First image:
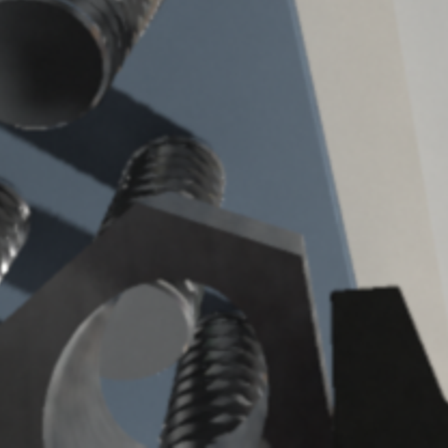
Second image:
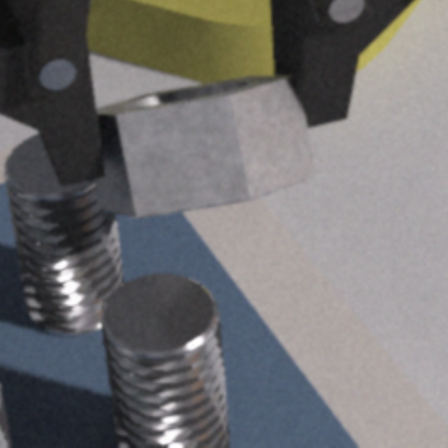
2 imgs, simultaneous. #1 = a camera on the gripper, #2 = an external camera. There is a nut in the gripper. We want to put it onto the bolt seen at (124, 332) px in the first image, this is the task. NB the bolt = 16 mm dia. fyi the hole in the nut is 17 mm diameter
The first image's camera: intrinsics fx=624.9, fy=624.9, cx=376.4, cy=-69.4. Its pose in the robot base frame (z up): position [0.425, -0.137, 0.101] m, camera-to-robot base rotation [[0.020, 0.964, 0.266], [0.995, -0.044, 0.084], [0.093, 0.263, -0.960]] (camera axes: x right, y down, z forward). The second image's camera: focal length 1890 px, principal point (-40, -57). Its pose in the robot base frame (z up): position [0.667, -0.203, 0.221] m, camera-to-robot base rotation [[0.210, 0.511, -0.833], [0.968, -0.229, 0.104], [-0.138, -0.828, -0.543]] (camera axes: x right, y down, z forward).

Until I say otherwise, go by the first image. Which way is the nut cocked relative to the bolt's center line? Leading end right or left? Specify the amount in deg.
Right, 8°
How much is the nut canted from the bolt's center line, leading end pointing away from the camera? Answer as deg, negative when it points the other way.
33
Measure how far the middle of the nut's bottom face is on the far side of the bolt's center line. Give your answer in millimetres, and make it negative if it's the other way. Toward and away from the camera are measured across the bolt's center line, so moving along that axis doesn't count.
-11.1
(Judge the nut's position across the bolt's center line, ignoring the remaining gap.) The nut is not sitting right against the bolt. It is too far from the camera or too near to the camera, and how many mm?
Too near to the camera, by 11.1 mm.
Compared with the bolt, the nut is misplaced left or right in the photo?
Right
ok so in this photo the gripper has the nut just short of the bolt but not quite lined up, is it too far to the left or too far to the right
too far to the right
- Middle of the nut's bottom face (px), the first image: (188, 348)
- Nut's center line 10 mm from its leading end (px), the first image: (167, 385)
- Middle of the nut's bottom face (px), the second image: (206, 194)
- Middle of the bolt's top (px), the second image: (159, 311)
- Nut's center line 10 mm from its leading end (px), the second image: (192, 120)
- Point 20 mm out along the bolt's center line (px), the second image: (146, 197)
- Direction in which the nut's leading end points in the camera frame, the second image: [0.19, 0.98, -0.02]
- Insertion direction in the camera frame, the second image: [0.14, 0.83, 0.54]
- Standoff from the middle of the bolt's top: 10.4 mm
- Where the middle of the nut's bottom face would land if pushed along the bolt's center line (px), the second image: (211, 252)
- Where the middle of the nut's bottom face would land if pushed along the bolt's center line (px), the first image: (206, 266)
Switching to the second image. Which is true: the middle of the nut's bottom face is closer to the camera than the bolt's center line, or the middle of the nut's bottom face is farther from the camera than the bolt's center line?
Farther
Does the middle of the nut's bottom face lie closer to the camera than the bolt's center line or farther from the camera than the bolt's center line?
Farther
